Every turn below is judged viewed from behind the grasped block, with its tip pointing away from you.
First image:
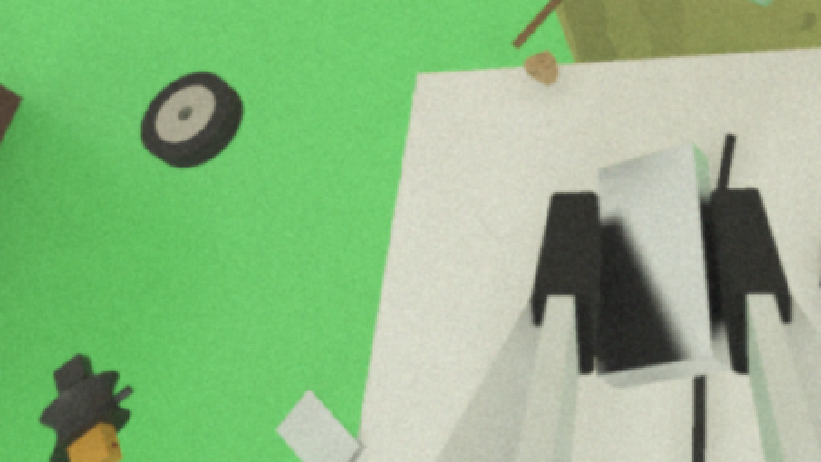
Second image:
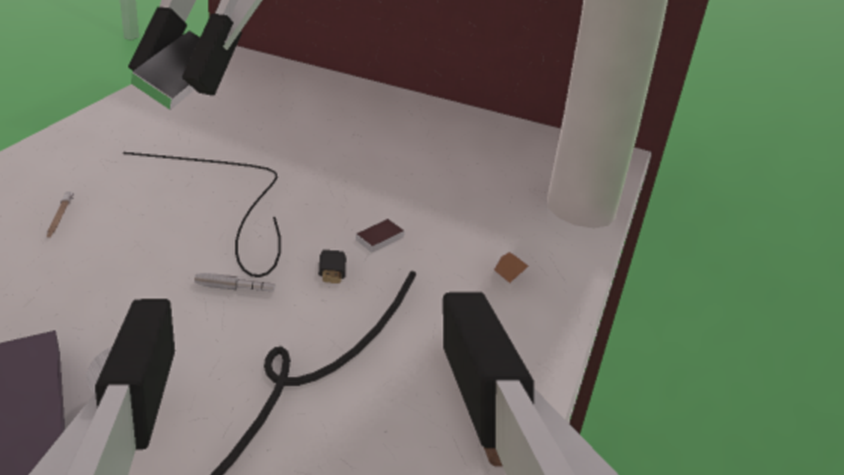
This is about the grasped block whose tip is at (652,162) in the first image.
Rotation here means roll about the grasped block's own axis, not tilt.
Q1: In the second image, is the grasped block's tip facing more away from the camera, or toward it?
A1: toward
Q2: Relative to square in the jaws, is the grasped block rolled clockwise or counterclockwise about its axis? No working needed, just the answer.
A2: counterclockwise
